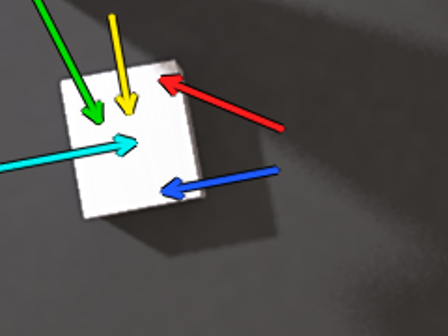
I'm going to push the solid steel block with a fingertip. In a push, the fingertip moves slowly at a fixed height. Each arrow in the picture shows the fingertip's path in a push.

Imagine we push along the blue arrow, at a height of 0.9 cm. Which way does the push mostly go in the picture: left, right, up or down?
left

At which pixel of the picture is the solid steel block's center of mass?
(135, 141)

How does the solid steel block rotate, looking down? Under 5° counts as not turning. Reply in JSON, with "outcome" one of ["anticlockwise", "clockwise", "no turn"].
{"outcome": "clockwise"}
